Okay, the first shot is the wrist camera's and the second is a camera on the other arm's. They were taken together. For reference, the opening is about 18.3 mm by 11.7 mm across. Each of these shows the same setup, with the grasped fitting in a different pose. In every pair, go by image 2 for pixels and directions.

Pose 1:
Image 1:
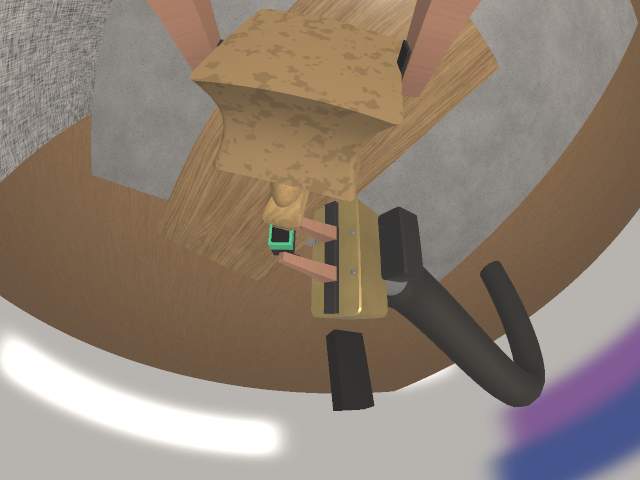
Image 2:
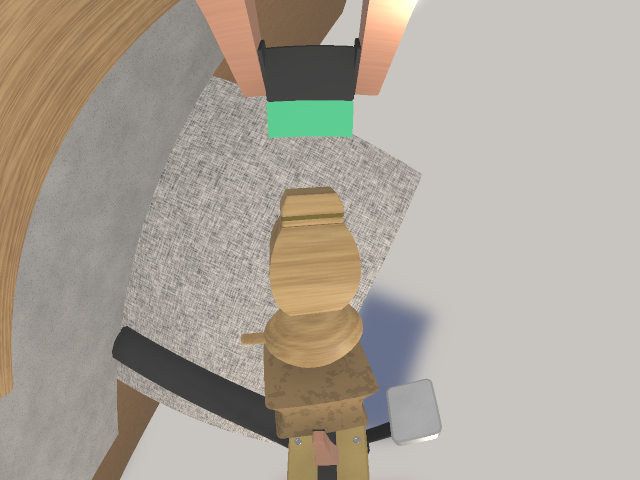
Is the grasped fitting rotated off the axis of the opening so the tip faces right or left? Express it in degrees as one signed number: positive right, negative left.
0
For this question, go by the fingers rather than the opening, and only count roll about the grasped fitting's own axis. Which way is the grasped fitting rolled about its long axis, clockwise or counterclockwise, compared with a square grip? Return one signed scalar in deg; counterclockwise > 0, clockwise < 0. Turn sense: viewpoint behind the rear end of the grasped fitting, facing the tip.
-10
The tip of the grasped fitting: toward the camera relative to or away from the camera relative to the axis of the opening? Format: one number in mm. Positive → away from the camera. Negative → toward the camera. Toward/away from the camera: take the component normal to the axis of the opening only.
-5
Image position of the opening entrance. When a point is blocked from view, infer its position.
(311, 131)

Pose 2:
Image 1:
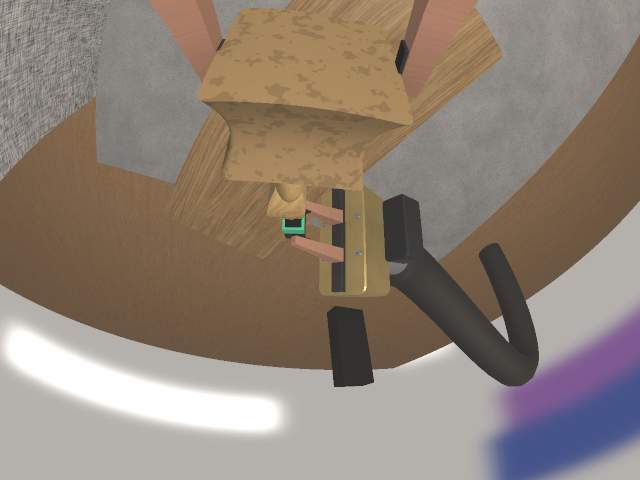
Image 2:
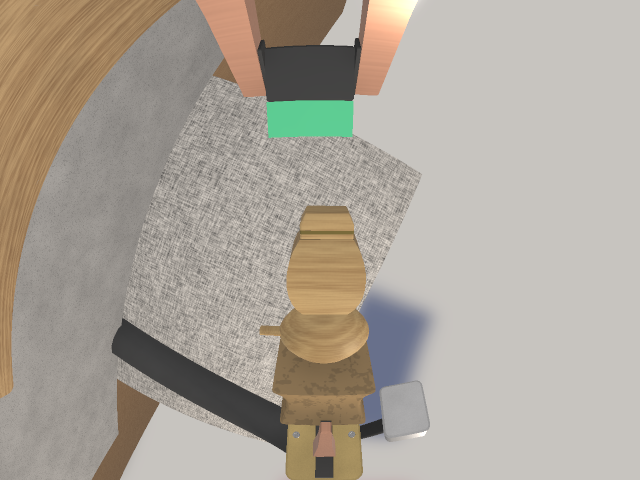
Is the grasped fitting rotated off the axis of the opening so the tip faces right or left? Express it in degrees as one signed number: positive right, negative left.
0
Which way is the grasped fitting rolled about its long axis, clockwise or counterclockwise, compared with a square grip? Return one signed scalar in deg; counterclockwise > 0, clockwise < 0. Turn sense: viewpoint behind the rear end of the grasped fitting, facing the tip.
0
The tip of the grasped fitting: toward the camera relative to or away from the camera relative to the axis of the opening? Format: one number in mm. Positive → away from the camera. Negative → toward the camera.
3
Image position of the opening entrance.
(311, 131)

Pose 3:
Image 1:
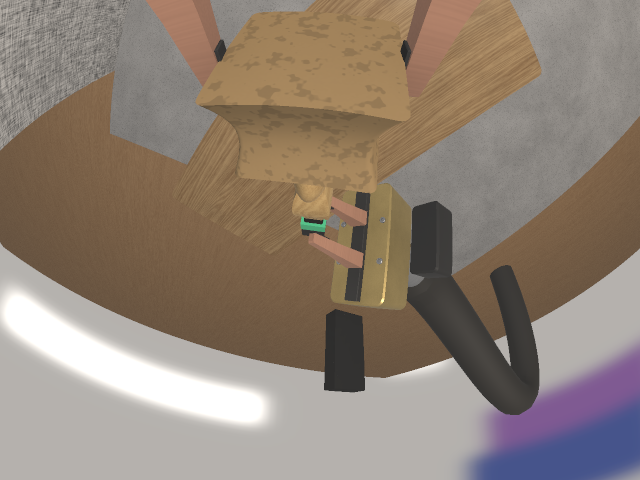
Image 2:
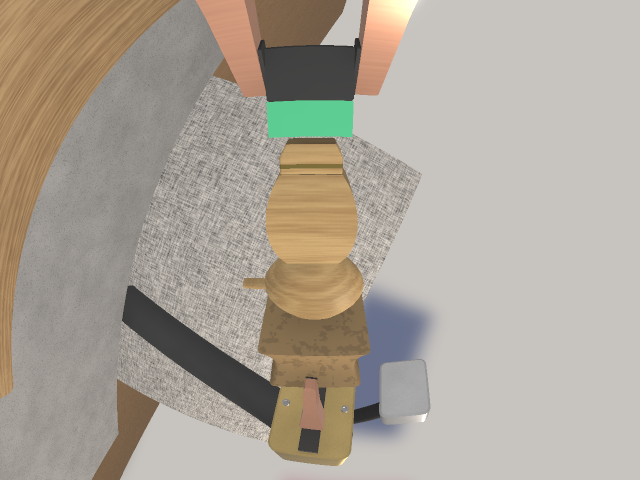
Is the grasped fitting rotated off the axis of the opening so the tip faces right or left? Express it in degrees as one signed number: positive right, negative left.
0
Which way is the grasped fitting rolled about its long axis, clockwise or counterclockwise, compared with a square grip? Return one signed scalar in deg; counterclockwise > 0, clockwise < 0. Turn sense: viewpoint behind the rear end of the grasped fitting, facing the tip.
-7
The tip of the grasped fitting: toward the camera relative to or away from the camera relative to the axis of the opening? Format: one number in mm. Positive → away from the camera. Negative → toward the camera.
0
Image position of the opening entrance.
(311, 131)
